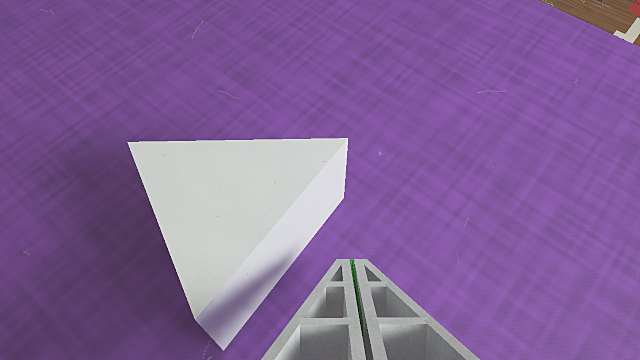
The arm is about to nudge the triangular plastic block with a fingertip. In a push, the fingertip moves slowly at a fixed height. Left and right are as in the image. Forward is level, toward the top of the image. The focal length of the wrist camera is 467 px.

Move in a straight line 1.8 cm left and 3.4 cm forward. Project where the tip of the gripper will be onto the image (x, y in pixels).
[301, 187]

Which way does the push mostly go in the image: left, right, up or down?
up

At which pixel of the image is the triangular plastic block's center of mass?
[236, 220]

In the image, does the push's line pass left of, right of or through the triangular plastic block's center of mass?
Right of it

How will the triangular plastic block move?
It slides, and turns counterclockwise by about 20° (seen from above).
